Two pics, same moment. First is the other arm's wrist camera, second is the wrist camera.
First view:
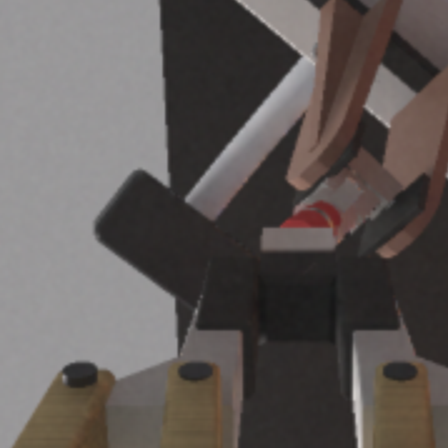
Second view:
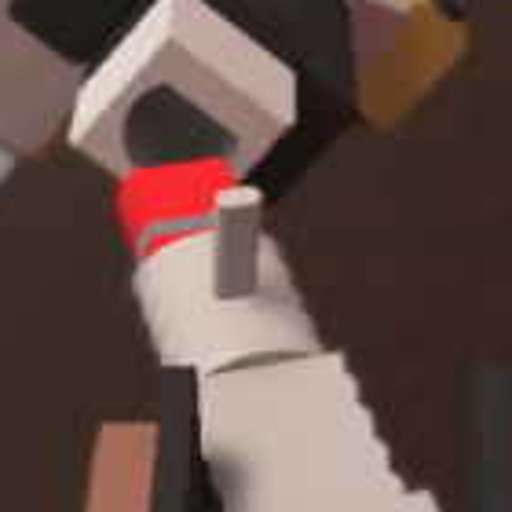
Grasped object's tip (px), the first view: (298, 241)
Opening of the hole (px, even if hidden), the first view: (297, 260)
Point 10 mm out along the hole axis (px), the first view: (297, 241)
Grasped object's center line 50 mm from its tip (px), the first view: (375, 175)
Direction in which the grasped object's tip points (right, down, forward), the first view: [-0.37, 0.32, -0.87]
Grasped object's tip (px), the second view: (175, 189)
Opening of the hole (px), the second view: (180, 134)
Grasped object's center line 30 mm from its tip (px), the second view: (287, 468)
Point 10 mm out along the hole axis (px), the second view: (174, 188)
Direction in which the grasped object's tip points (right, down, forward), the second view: [-0.31, -0.49, 0.82]
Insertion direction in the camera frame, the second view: [-0.02, -0.29, 0.96]
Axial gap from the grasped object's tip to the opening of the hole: 10 mm
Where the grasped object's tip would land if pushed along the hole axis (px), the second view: (181, 136)
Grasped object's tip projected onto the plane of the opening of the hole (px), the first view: (298, 259)
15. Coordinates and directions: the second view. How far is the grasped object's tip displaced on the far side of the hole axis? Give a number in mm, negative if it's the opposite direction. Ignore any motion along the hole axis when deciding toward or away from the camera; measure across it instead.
0
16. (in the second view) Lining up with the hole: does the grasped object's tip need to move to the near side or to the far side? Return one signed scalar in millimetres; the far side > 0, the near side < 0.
0
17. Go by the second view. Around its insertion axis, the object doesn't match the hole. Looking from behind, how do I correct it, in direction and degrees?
Clockwise by 39°
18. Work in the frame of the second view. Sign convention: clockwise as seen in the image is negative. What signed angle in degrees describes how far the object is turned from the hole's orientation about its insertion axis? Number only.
39
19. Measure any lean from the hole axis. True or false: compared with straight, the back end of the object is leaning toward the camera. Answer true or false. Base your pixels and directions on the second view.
false
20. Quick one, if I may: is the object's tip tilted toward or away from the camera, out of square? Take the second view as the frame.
Toward
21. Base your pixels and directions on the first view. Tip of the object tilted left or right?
Left
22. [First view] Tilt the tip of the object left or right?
Right
